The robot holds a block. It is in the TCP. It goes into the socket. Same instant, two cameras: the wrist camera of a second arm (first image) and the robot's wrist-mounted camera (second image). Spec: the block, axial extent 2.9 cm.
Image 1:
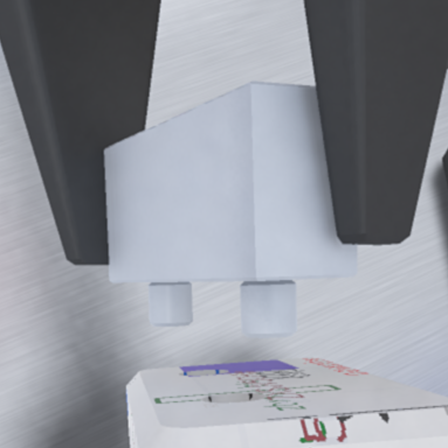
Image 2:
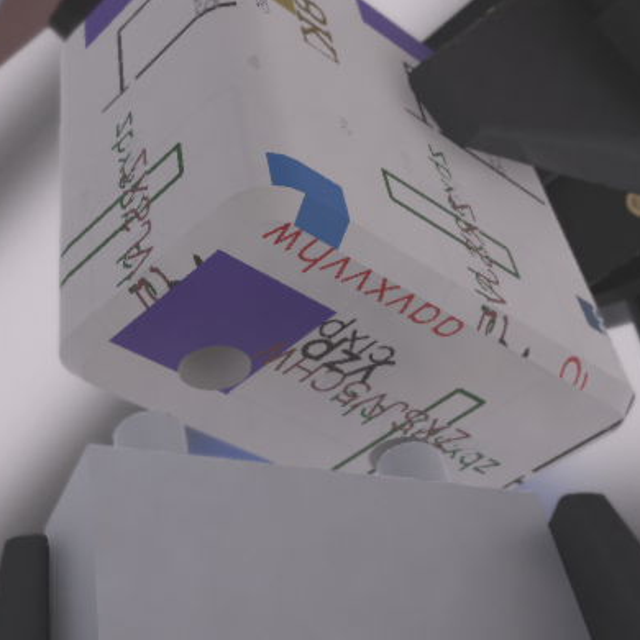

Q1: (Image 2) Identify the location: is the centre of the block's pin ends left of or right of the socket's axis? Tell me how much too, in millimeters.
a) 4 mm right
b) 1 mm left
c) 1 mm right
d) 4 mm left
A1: d
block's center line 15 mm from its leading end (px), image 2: [313, 586]
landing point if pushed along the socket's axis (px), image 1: [217, 377]
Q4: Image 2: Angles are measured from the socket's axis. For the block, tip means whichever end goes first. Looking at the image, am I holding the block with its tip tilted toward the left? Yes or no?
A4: Yes
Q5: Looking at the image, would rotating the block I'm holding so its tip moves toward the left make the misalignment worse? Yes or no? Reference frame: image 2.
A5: Yes
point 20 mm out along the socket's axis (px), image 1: [207, 232]
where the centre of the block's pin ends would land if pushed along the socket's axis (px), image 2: [273, 387]
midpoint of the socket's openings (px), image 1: [216, 383]
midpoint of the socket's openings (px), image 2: [313, 414]
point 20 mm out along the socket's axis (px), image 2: [347, 593]
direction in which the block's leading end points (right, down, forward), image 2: [-0.10, -0.66, 0.74]
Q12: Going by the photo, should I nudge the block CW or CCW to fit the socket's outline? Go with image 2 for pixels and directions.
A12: Nudge it 20° CW.
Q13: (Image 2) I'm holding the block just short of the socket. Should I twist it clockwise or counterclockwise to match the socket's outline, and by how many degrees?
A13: Clockwise, 20 degrees.
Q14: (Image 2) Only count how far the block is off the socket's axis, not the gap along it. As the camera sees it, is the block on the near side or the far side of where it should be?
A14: the near side
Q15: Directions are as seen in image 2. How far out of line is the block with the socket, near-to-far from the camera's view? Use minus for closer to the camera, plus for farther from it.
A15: -6 mm
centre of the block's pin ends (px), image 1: [214, 330]
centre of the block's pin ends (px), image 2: [282, 443]
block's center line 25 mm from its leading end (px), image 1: [209, 150]
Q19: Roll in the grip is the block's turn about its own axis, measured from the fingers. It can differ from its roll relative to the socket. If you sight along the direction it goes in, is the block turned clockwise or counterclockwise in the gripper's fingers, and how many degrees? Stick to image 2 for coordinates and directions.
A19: Clockwise, 19 degrees
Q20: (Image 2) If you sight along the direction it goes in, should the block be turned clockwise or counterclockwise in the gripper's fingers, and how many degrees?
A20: Counterclockwise, 19 degrees
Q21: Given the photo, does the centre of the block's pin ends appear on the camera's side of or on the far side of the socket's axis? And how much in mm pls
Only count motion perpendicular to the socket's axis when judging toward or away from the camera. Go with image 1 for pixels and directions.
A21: far side, 7 mm
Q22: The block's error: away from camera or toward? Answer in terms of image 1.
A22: Away from the camera.
